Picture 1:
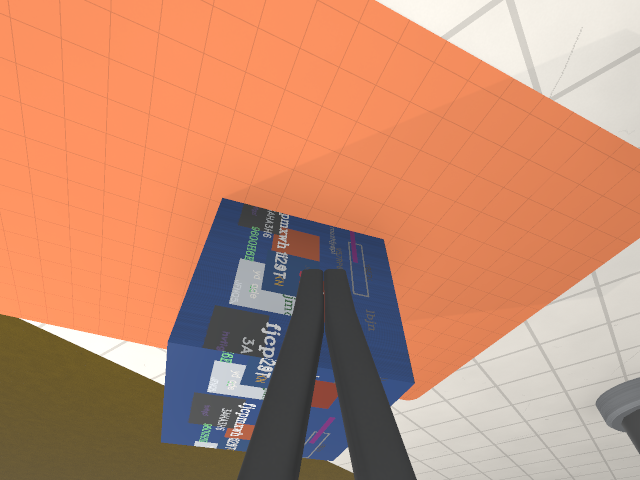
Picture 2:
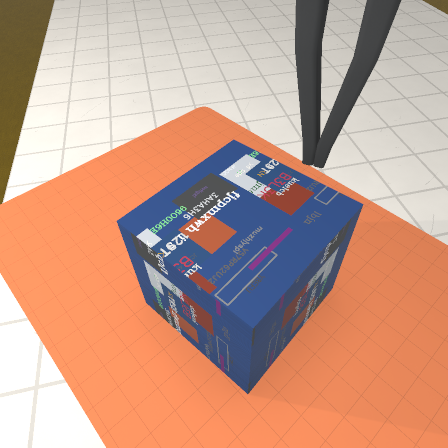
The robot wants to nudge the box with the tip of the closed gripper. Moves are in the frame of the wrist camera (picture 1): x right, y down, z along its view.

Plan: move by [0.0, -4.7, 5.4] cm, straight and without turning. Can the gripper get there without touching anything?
Yes

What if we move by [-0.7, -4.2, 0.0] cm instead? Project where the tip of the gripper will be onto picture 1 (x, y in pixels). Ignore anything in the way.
[303, 162]

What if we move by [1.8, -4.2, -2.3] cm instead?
[389, 144]
